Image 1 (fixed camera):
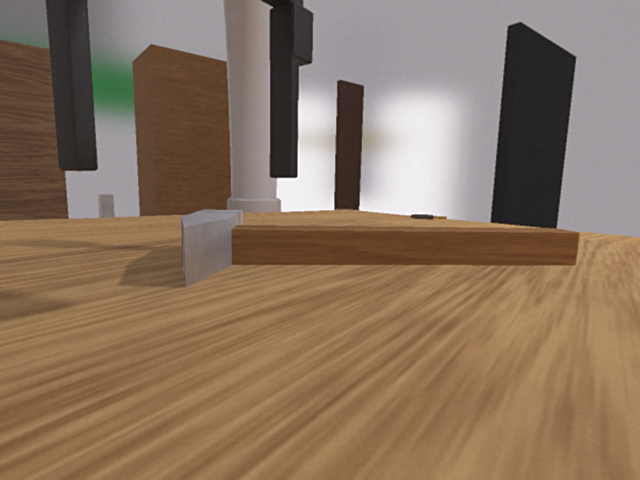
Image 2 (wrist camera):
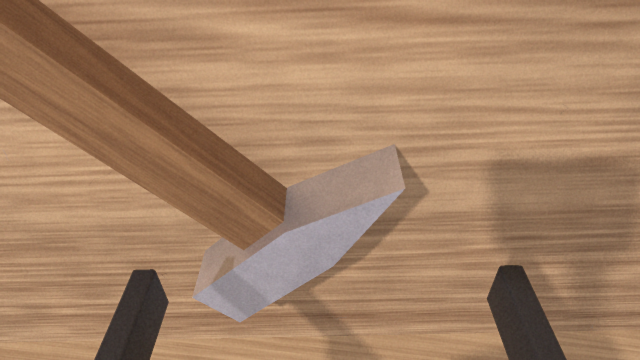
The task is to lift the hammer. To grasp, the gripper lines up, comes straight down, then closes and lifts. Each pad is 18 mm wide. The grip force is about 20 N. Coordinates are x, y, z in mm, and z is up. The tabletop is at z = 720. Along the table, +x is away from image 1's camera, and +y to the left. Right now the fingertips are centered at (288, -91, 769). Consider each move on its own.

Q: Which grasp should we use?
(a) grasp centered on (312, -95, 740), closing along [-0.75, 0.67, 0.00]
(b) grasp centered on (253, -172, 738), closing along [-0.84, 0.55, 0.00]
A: (a)
